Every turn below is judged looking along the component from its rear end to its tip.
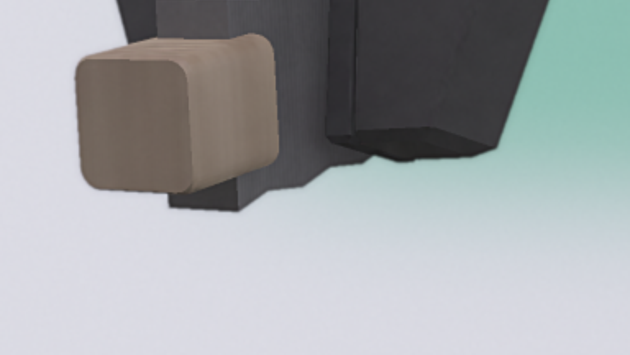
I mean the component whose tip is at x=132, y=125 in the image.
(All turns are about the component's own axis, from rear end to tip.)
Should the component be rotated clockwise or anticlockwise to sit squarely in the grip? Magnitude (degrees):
Clockwise, 5 degrees
